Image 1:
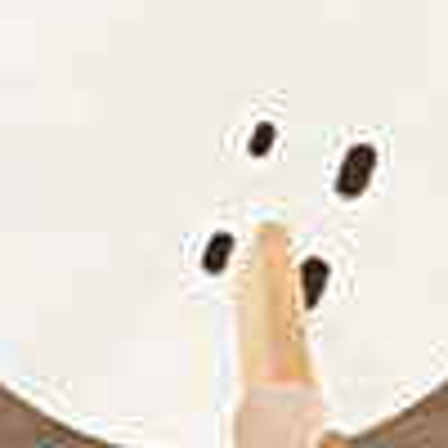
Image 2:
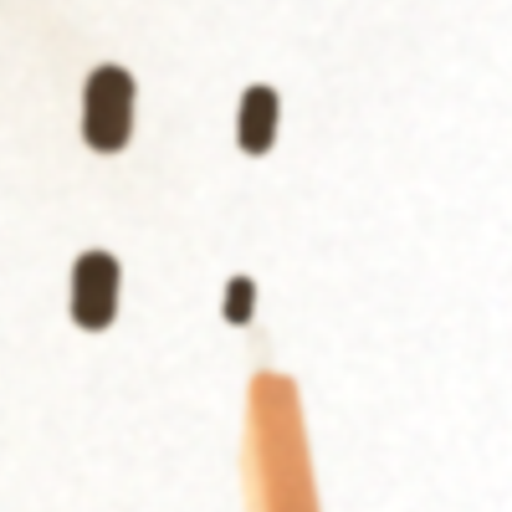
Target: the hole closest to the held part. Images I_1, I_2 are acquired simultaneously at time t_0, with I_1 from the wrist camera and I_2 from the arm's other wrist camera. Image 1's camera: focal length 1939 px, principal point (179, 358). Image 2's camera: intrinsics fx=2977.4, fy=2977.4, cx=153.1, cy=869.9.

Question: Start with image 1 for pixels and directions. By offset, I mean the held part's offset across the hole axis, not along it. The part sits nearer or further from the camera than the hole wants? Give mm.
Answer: Further, 2.6 mm.
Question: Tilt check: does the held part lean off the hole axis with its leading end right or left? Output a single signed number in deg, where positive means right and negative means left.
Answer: 0.0
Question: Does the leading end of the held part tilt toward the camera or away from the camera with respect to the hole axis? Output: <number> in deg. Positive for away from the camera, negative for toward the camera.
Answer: 0.0
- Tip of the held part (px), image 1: (257, 211)
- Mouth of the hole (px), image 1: (262, 139)
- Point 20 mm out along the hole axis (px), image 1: (269, 199)
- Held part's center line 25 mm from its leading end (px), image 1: (267, 303)
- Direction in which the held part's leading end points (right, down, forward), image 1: [0.00, -0.41, 0.91]
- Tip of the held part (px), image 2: (256, 346)
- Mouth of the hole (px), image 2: (239, 300)
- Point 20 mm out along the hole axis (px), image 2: (254, 407)
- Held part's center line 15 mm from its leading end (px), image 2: (269, 433)
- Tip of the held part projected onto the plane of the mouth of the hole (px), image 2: (244, 264)
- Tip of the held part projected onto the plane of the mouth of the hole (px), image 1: (252, 163)
